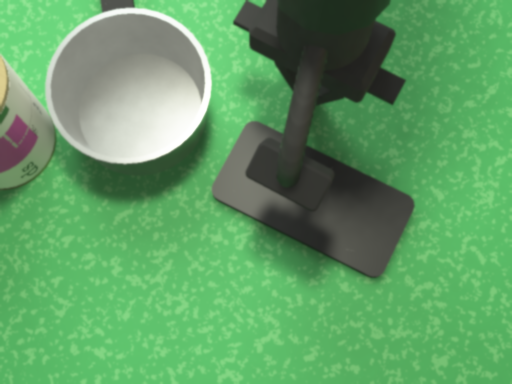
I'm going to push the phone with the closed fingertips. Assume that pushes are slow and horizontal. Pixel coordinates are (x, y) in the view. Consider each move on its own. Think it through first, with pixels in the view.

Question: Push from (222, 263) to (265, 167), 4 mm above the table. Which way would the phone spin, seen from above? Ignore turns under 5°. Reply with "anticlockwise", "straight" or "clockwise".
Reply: Center of mass: (312, 198)
Looking along the push, its line passes 40 mm left of the center of mass.
Pushing on the left turns it clockwise.
Answer: clockwise

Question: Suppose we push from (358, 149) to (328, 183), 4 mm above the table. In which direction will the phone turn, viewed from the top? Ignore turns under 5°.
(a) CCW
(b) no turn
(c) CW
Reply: Center of mass: (312, 198)
Looking along the push, its line passes 2 mm left of the center of mass.
That leaves almost no lever to turn it.
Answer: b

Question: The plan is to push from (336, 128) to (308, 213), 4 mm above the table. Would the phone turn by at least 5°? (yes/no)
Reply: Center of mass: (312, 198)
Looking along the push, its line passes 1 mm left of the center of mass.
That leaves almost no lever to turn it.
Answer: no

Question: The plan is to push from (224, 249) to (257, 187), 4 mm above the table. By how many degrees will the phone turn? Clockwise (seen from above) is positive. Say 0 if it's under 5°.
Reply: Center of mass: (312, 198)
Looking along the push, its line passes 39 mm left of the center of mass.
Pushing on the left turns it clockwise.
Answer: 19

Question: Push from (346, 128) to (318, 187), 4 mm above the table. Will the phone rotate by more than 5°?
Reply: Center of mass: (312, 198)
Looking along the push, its line passes 1 mm left of the center of mass.
That leaves almost no lever to turn it.
Answer: No

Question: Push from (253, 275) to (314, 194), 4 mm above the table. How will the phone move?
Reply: Center of mass: (312, 198)
The line of the push goes through the center of mass.
That leaves almost no lever to turn it.
Answer: It slides along with almost no turn.

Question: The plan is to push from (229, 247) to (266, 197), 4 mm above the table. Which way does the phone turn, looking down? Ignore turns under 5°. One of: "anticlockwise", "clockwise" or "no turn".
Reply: Center of mass: (312, 198)
Looking along the push, its line passes 27 mm left of the center of mass.
Pushing on the left turns it clockwise.
Answer: clockwise

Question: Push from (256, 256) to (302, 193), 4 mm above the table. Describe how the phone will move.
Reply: Center of mass: (312, 198)
Looking along the push, its line passes 7 mm left of the center of mass.
Pushing on the left turns it clockwise.
Answer: It slides, and turns clockwise by about 10° (seen from above).
